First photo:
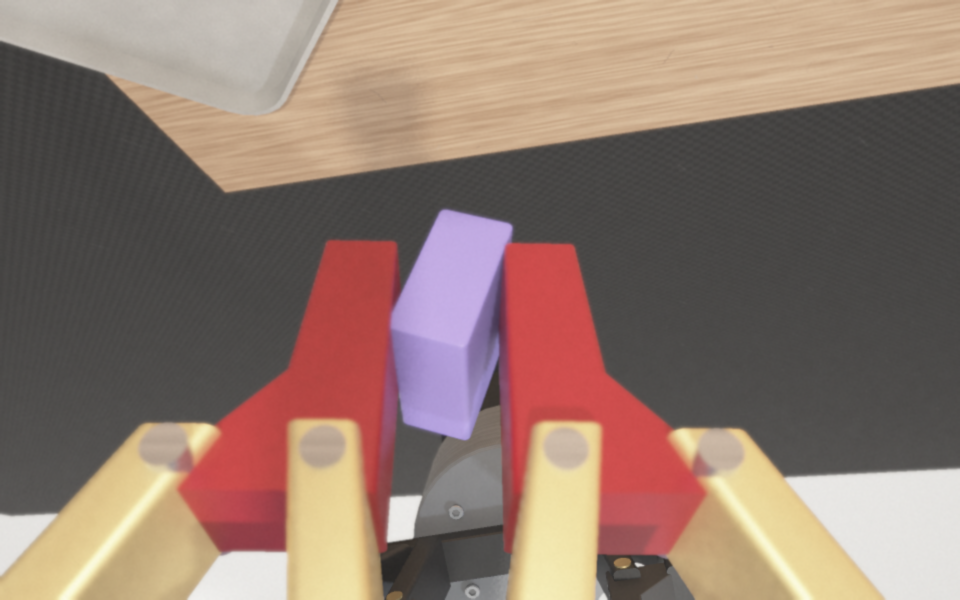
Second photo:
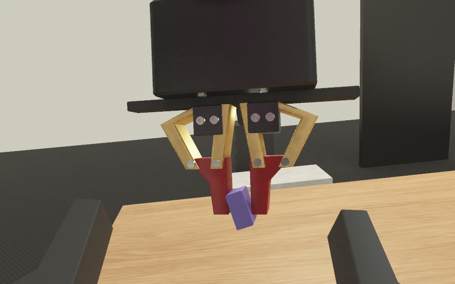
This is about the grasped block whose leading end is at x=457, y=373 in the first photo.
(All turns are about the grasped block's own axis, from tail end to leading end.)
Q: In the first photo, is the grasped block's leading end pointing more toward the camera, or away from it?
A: Away
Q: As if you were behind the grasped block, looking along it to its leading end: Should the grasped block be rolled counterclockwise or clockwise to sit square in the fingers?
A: Counterclockwise
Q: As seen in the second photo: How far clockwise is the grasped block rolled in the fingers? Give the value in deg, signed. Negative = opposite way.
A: -17.4
